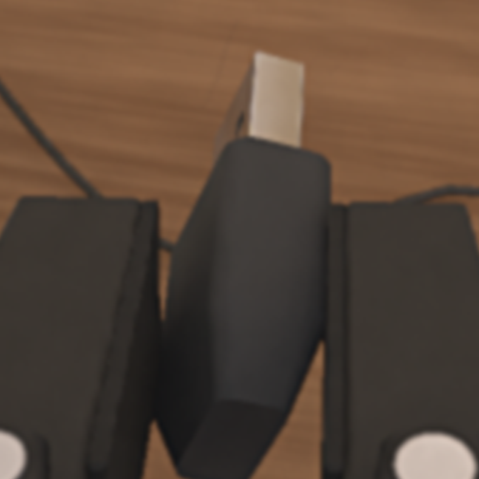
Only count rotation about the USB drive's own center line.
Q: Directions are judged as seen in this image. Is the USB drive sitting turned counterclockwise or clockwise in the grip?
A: Clockwise

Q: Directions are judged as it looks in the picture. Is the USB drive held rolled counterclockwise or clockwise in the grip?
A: Clockwise

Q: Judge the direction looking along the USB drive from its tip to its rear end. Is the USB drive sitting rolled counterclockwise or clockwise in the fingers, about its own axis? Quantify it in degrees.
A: 19° counterclockwise
